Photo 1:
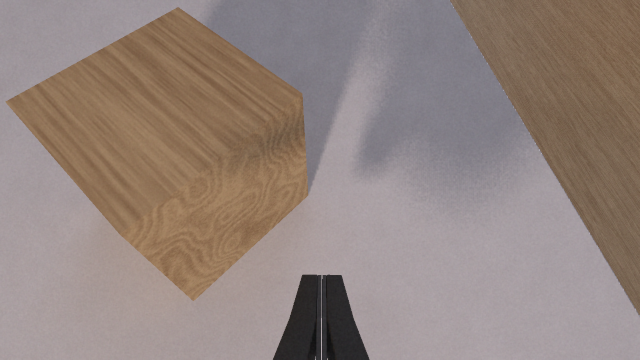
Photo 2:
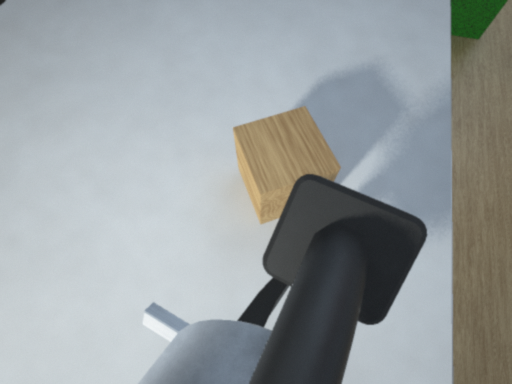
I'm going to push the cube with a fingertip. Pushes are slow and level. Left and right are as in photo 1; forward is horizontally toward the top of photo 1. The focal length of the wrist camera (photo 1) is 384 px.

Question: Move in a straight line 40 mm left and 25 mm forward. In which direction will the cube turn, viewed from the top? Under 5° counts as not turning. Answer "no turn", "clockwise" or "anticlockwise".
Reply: clockwise

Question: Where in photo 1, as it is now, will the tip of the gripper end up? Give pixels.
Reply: [194, 209]

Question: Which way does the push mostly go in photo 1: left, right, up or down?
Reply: left

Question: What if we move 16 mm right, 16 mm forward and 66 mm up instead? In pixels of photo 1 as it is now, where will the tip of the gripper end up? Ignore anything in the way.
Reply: [427, 62]

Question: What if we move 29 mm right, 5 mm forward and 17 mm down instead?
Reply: [413, 290]
